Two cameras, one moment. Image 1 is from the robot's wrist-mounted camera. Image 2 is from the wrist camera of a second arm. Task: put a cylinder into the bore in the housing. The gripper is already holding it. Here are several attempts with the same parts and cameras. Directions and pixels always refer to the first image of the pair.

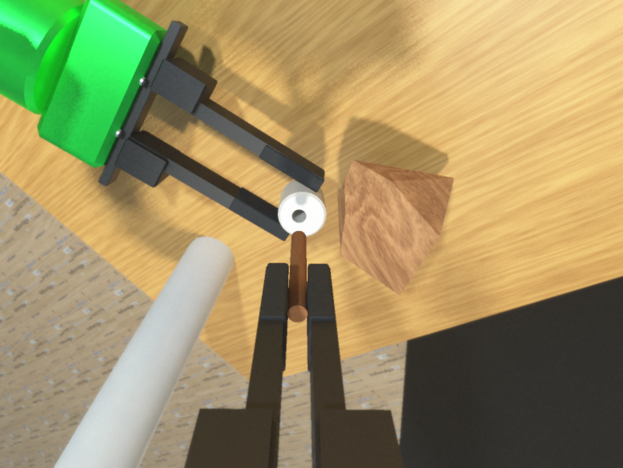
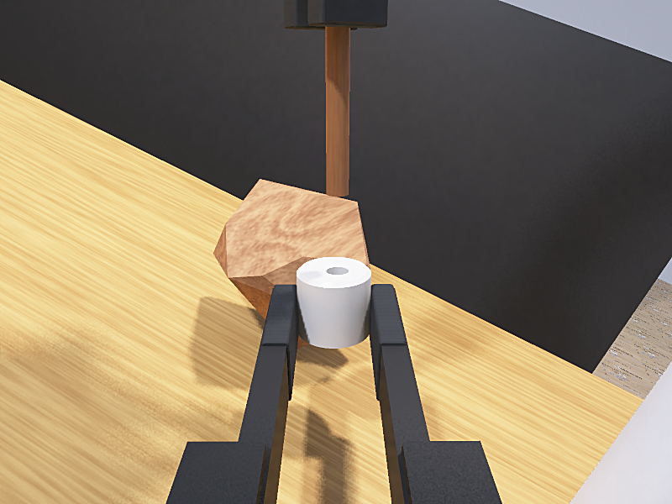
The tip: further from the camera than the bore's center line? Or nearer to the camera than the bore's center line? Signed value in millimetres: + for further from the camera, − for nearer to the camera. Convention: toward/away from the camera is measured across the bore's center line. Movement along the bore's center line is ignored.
0
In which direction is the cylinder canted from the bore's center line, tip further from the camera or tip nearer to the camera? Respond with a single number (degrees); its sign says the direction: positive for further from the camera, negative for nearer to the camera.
0
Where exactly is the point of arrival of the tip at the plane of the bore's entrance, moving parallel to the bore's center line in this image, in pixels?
(299, 216)

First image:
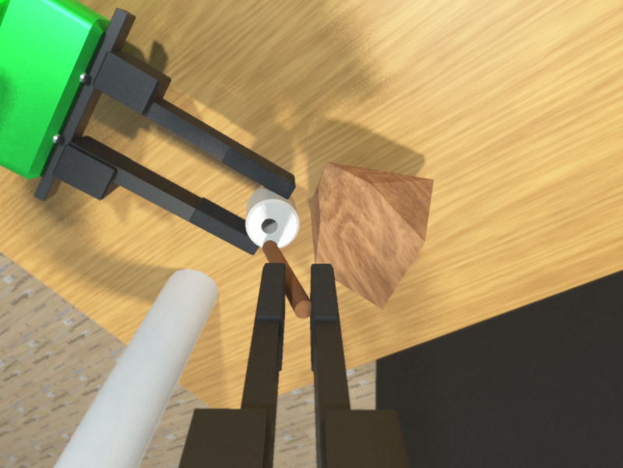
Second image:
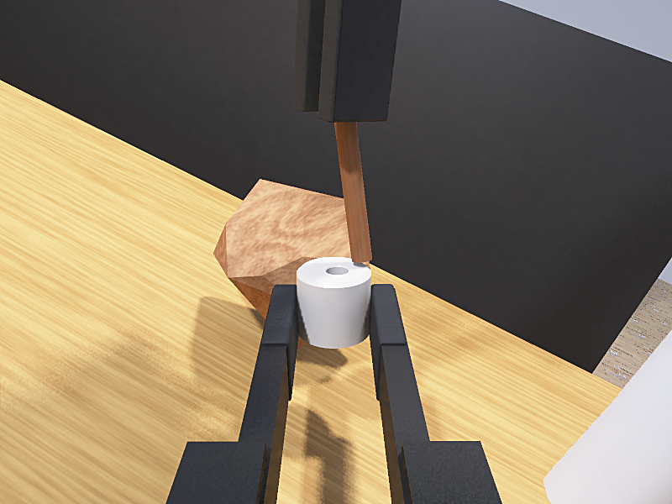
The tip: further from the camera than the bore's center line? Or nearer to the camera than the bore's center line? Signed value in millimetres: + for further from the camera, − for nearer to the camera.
11
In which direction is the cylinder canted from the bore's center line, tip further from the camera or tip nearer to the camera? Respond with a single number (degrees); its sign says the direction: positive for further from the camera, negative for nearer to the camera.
3
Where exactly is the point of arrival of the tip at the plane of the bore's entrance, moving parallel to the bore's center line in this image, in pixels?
(269, 245)

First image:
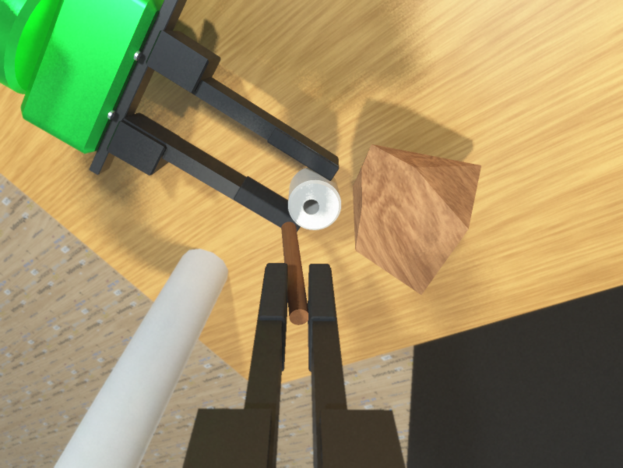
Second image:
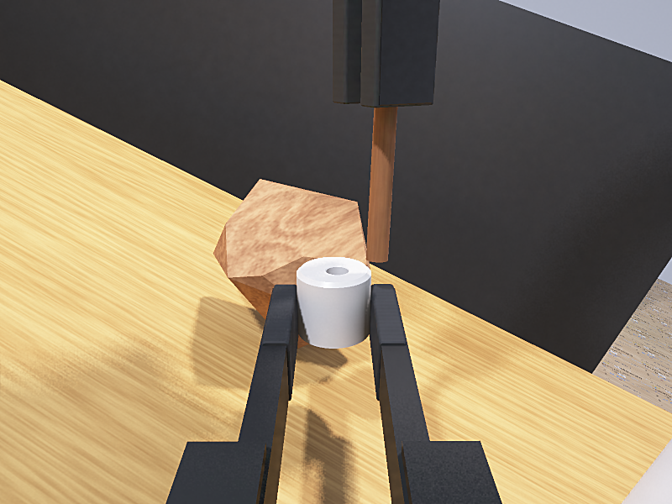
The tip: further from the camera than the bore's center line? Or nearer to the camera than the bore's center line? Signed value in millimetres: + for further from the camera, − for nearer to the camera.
10
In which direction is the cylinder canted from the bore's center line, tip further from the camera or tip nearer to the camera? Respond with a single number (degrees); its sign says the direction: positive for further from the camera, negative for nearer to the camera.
-5
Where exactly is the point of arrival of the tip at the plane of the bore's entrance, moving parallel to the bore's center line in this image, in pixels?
(289, 223)

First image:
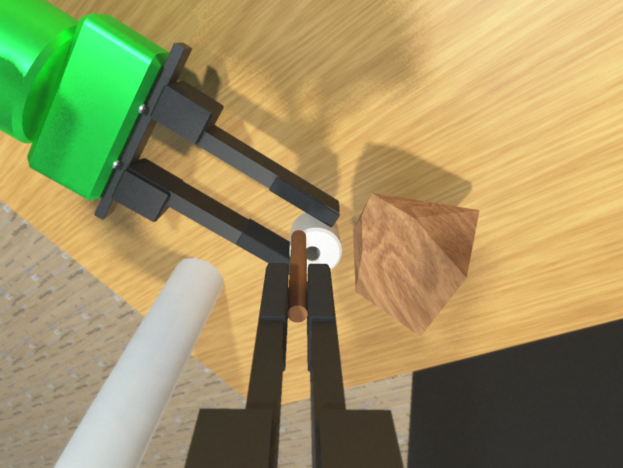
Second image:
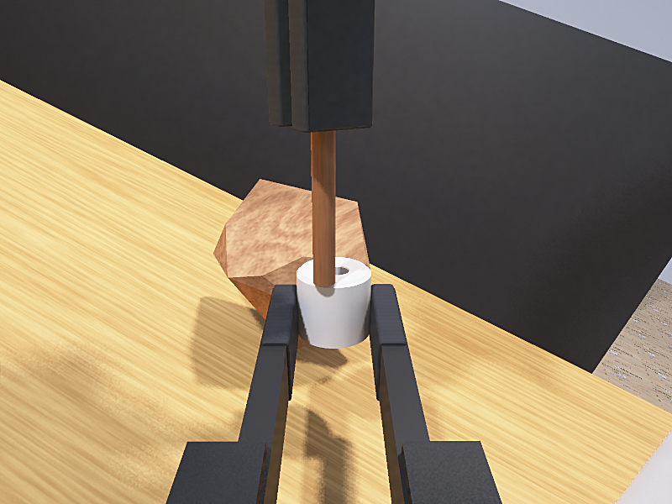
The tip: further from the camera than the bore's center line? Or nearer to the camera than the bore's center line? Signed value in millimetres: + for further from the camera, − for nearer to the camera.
-10
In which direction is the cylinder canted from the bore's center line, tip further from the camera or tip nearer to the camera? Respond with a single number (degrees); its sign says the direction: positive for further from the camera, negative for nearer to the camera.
0
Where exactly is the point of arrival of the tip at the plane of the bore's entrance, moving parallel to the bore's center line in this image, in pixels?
(298, 236)
